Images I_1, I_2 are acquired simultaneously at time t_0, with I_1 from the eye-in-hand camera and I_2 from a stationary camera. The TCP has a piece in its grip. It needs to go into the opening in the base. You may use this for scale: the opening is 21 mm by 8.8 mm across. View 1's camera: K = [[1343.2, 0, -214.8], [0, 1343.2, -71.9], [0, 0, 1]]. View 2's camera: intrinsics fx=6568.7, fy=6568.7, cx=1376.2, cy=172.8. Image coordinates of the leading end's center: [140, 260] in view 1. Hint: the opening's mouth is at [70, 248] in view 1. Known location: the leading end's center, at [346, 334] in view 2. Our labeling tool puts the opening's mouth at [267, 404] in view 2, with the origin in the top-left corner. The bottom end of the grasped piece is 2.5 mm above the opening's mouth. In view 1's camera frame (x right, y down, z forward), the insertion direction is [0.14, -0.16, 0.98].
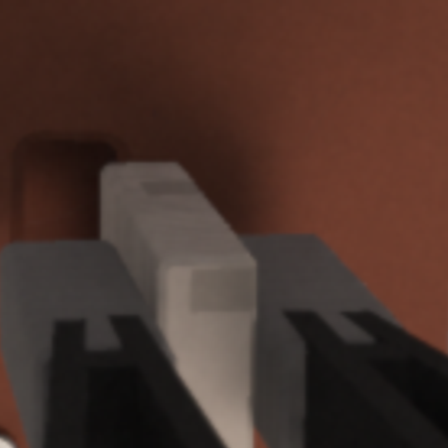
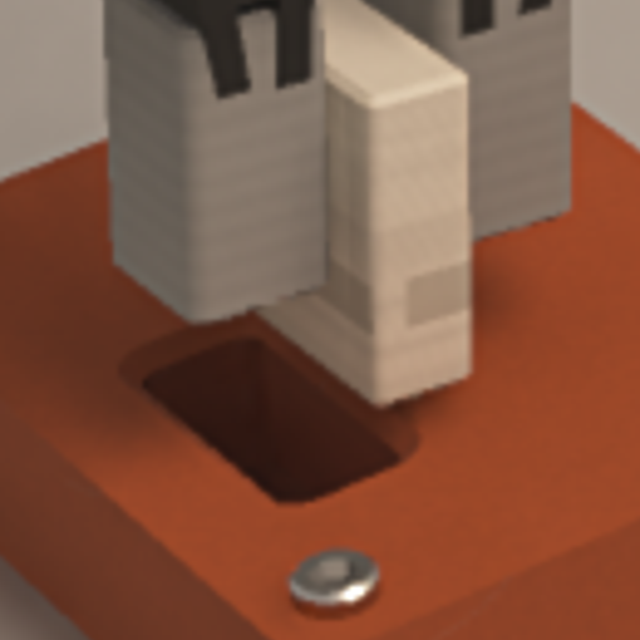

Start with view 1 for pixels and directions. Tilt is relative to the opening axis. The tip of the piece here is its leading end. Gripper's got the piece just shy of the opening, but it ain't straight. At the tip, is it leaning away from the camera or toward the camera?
Toward

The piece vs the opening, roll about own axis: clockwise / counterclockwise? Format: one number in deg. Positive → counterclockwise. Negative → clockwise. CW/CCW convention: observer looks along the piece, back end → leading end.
+1

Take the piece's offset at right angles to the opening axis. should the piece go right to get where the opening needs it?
no
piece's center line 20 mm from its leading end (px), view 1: [200, 364]
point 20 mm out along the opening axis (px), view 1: [85, 345]
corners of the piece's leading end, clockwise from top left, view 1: [105, 167], [174, 165], [173, 351], [106, 353]
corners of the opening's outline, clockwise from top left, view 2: [129, 362], [247, 313], [409, 447], [289, 499]
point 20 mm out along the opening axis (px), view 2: [224, 139]
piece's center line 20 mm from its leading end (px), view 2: [340, 58]
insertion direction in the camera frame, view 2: [0.05, 0.85, 0.52]
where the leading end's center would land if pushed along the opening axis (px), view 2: [351, 367]
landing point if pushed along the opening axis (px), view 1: [137, 250]
